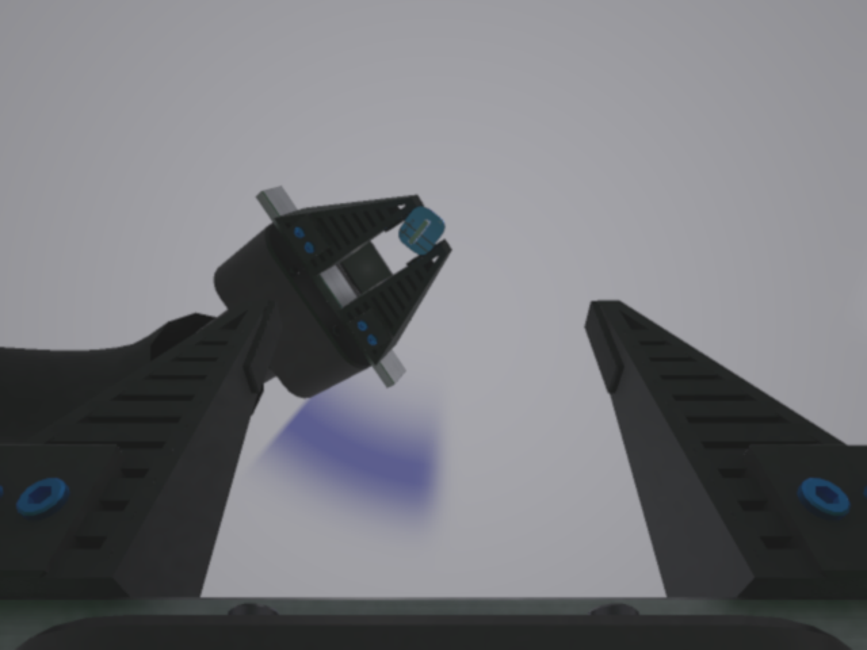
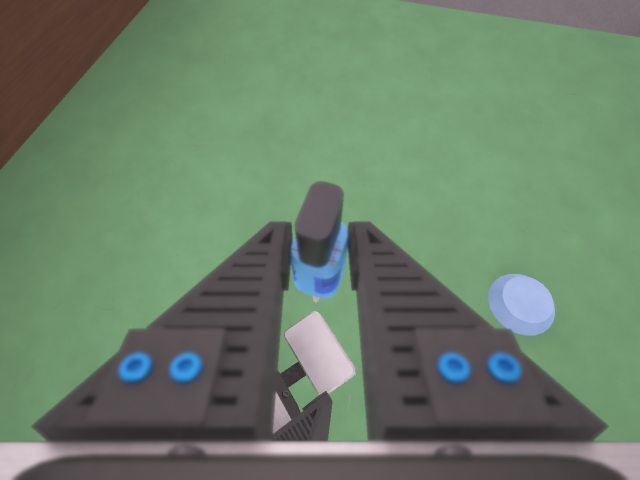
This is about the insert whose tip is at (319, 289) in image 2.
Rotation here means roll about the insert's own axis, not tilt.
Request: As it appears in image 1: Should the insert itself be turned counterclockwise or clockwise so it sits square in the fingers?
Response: clockwise
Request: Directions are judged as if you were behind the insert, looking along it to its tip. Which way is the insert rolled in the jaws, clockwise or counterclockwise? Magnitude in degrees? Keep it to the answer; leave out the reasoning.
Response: clockwise, 19°
